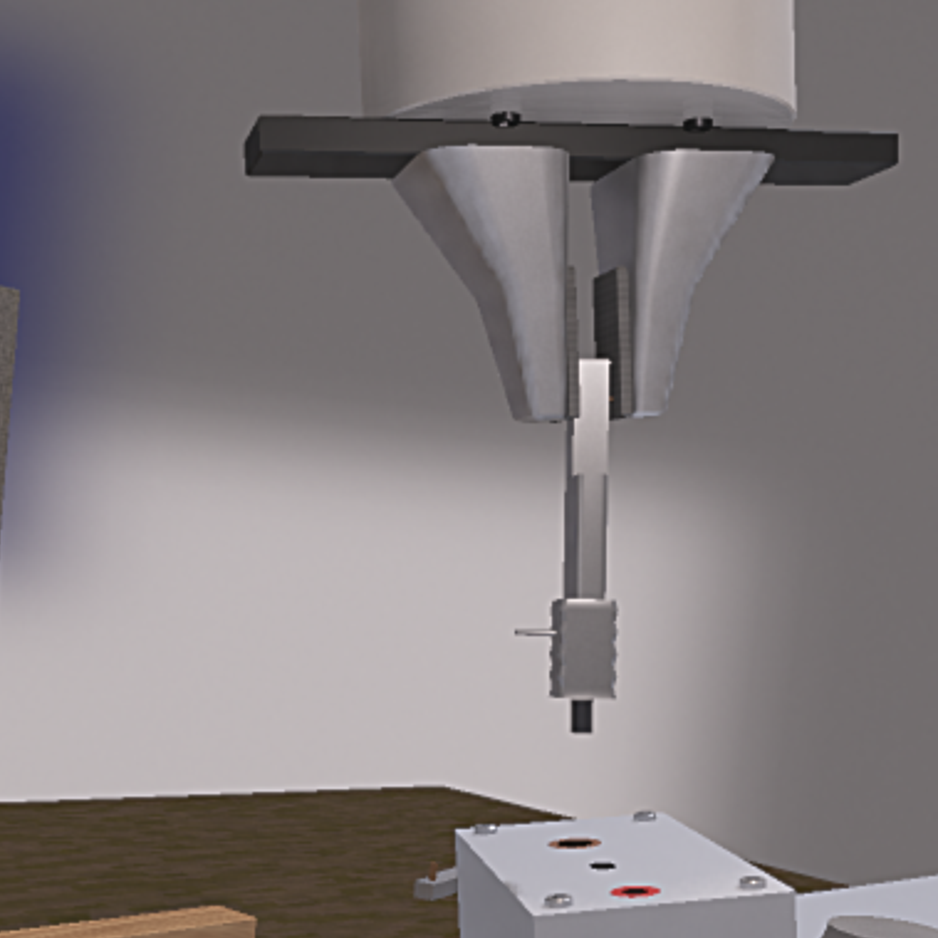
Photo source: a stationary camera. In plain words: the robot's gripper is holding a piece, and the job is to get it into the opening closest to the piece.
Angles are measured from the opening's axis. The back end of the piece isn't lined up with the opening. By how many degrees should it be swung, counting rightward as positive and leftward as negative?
-3°
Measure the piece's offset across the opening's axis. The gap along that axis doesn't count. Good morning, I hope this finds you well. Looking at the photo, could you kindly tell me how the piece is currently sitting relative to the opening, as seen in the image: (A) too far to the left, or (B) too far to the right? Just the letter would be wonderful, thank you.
A
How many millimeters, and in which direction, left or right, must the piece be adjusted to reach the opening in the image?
3 mm, right
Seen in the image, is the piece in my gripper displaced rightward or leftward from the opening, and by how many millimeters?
Leftward, 3 mm
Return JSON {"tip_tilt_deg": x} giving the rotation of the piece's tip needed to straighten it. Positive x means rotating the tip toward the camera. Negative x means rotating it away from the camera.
{"tip_tilt_deg": -5}
